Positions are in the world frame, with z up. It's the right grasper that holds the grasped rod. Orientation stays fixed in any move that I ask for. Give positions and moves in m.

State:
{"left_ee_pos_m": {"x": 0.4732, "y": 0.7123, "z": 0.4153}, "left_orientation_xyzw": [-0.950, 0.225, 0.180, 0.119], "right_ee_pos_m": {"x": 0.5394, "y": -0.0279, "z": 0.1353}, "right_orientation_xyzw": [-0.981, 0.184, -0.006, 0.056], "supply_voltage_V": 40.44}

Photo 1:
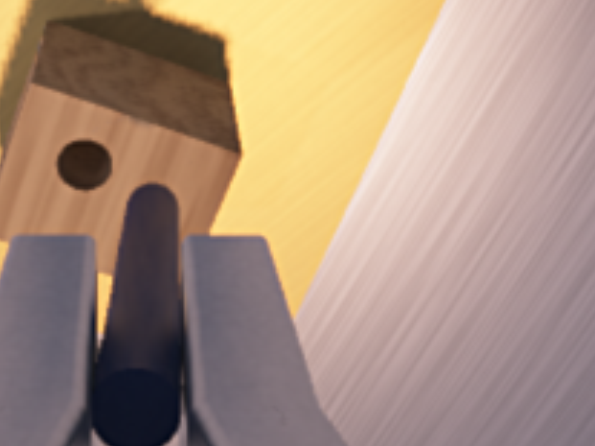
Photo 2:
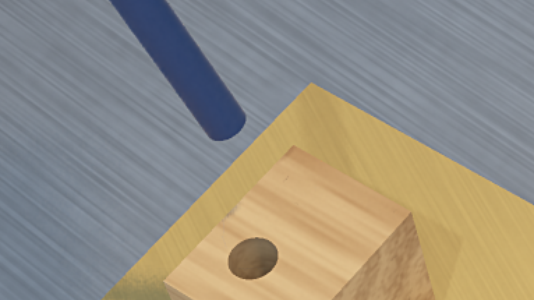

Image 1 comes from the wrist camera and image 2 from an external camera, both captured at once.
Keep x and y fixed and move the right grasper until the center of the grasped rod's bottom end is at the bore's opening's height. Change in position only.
{"x": 0.0000, "y": 0.0000, "z": -0.0216}
